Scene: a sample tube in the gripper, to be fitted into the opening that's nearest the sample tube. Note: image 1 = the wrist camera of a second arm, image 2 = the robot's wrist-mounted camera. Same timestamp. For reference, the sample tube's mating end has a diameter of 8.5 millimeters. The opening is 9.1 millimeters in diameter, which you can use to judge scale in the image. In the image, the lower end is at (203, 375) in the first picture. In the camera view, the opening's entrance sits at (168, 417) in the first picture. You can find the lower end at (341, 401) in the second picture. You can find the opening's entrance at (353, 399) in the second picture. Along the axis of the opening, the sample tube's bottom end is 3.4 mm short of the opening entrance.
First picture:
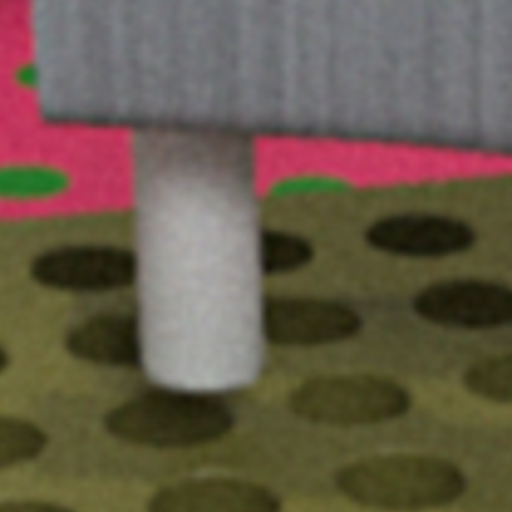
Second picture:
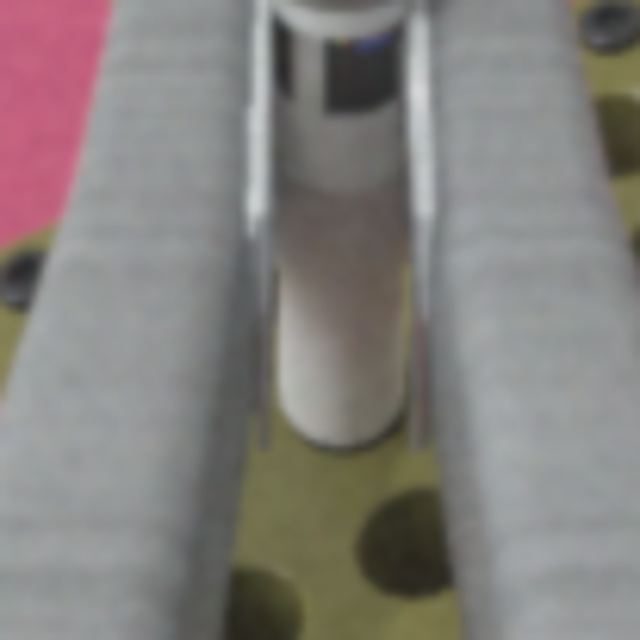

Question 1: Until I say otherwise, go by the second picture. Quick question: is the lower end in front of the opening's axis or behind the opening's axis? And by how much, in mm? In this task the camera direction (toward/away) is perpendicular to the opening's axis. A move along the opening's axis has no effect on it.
in front, 2.6 mm
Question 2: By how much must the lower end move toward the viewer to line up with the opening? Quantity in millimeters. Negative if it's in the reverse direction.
-2.6
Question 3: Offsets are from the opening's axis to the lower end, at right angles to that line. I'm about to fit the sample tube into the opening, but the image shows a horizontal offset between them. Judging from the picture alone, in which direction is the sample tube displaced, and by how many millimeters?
Left, 0.8 mm.
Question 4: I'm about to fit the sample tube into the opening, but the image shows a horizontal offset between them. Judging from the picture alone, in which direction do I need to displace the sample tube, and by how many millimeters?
Right, 0.8 mm.
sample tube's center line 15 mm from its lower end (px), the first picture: (194, 159)
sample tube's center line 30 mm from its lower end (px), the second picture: (341, 93)
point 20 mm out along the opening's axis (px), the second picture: (289, 214)
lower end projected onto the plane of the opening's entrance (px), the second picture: (352, 431)
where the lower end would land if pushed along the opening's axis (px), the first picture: (206, 419)
